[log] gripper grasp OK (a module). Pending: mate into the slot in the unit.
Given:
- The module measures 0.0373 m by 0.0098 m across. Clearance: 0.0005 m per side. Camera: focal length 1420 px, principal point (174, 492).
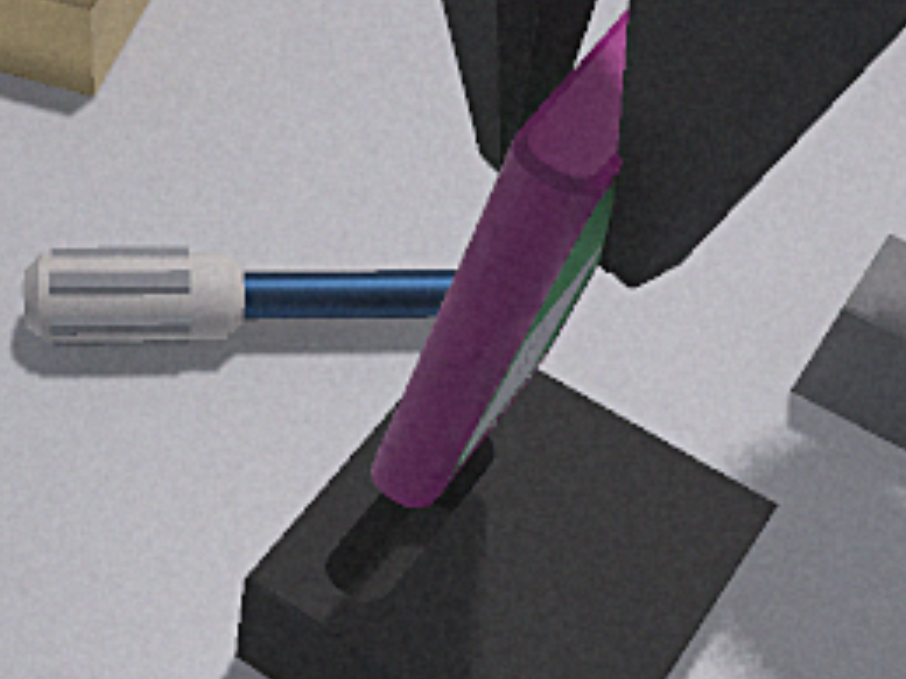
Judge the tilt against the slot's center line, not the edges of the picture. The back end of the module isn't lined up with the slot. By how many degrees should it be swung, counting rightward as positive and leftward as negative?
-6°
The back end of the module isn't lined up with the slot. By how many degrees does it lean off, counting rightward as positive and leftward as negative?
+6°
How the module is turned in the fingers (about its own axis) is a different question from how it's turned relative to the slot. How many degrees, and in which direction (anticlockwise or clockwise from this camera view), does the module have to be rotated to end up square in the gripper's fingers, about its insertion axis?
23°, clockwise
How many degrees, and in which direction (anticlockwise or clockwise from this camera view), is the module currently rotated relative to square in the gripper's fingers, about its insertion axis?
23°, anticlockwise
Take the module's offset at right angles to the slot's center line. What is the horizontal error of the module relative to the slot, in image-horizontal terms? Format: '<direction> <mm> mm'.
right 2.6 mm
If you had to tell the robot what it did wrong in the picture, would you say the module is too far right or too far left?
I'd say it's too far right.
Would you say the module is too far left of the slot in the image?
No
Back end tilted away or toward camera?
toward
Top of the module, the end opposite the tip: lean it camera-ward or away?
Away
